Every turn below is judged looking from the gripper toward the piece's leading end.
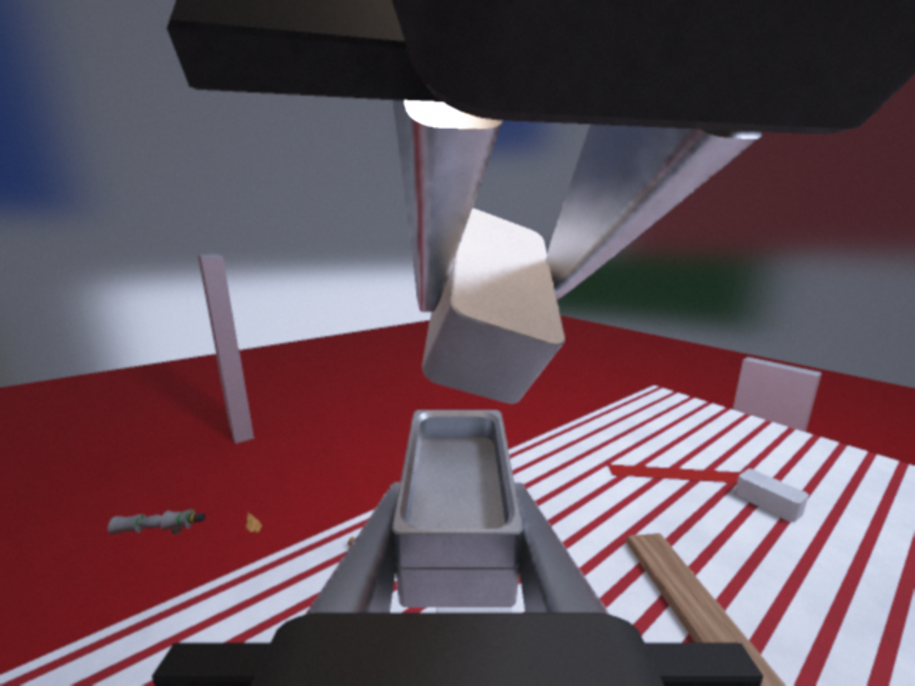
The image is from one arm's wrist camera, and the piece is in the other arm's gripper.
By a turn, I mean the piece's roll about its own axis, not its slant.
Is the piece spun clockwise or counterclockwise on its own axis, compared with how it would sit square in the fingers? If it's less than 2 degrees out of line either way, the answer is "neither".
clockwise
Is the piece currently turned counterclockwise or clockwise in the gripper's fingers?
clockwise
